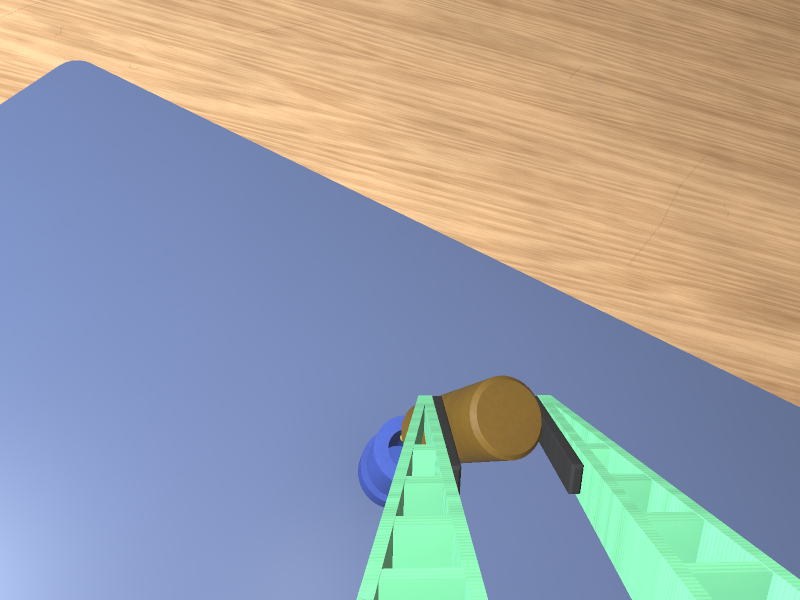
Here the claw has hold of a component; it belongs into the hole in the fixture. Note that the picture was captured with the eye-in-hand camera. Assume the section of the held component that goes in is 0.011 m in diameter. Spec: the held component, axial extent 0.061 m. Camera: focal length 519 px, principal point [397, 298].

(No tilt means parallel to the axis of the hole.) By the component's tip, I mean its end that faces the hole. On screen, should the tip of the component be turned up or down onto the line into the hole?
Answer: down
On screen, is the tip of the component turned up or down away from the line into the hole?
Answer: up
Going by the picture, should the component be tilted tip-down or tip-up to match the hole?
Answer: tip-down
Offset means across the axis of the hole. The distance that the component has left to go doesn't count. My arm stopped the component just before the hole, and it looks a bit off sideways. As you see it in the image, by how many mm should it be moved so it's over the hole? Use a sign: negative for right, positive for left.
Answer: -1.7 mm
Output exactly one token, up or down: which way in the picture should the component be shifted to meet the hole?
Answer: down
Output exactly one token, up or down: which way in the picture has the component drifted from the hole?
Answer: up
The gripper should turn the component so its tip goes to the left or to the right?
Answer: So the tip goes to the right.
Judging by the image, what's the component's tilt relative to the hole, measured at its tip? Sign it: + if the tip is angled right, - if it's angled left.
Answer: -11°
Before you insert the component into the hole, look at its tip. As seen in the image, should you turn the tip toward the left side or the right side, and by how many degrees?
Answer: The right side, 11 degrees
